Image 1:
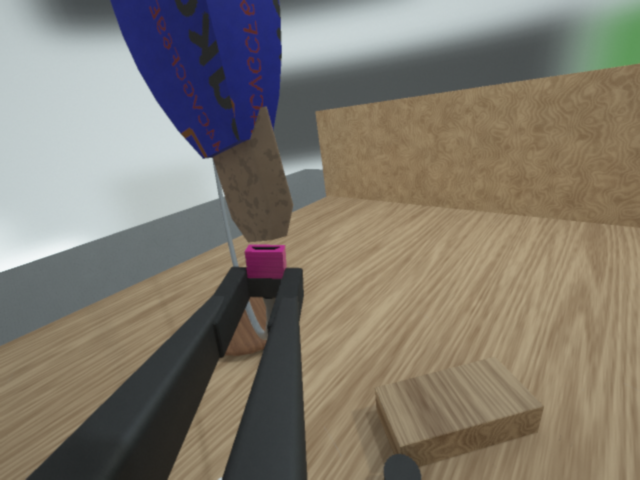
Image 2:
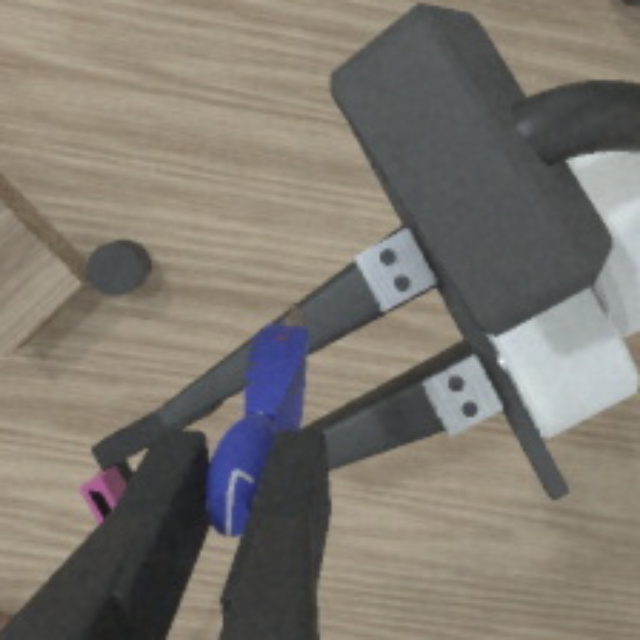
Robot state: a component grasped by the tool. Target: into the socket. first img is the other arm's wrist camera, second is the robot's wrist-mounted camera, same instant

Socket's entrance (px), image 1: (265, 248)
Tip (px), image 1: (263, 239)
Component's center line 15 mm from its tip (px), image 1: (229, 123)
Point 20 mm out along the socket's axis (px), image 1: (260, 203)
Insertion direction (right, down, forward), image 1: [0.02, 0.91, 0.41]
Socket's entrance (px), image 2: (104, 508)
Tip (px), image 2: (299, 321)
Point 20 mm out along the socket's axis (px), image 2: (78, 531)
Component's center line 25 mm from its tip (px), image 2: (281, 371)
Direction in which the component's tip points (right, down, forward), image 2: [0.07, -0.38, 0.92]
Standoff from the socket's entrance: 3.99 cm
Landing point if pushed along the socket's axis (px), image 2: (312, 309)
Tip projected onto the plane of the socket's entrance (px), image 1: (283, 432)

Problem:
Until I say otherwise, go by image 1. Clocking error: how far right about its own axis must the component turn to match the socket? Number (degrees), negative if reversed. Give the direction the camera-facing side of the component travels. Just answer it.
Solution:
35

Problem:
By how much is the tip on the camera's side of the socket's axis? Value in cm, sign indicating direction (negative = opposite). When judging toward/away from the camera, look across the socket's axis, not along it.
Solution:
8.03

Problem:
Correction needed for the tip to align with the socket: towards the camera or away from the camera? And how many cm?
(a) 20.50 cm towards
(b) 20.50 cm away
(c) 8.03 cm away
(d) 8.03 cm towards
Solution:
c

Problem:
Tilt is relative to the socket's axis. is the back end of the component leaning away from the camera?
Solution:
yes

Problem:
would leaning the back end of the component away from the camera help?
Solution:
no
